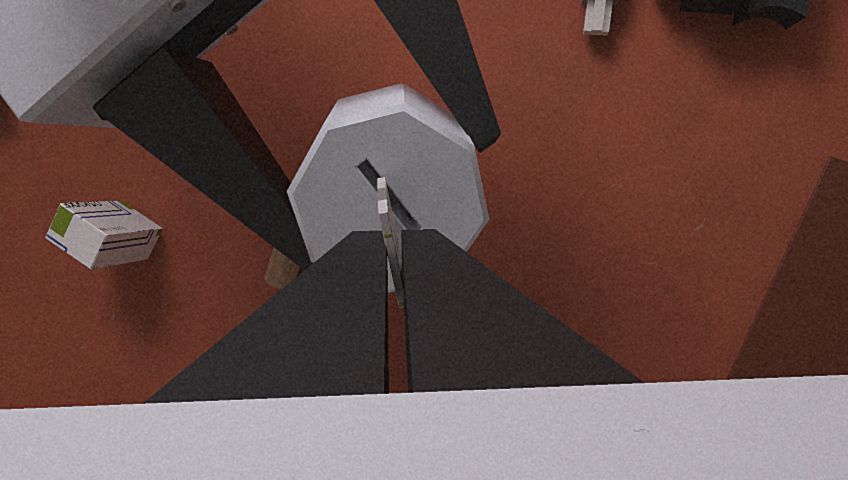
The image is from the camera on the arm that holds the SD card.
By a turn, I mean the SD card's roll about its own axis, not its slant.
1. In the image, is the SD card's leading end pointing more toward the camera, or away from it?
Away
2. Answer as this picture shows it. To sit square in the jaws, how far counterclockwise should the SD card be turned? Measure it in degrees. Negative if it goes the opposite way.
-10
